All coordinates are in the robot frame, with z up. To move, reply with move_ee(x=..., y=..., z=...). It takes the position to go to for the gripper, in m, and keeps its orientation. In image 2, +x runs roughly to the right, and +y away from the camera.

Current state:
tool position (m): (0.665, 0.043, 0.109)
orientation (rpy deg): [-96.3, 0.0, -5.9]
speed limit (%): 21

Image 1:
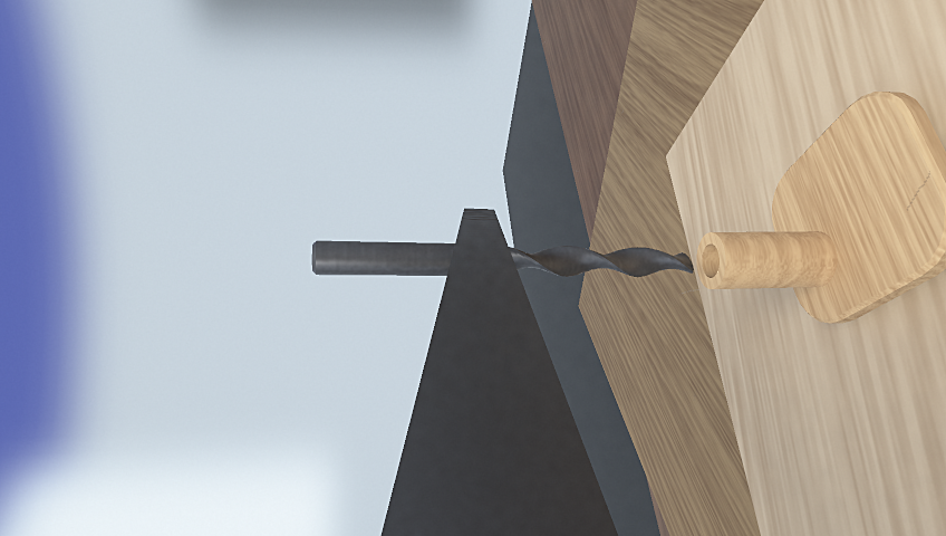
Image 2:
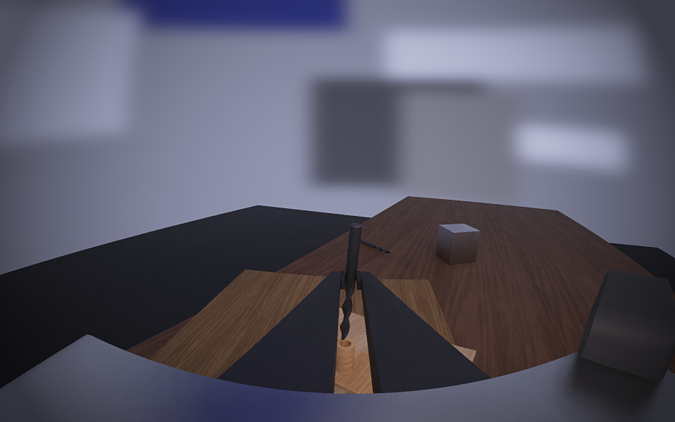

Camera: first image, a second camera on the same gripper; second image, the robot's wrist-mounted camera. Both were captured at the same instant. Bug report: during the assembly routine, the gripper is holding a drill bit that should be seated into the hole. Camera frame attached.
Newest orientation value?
[-96.3, 0.0, -5.9]
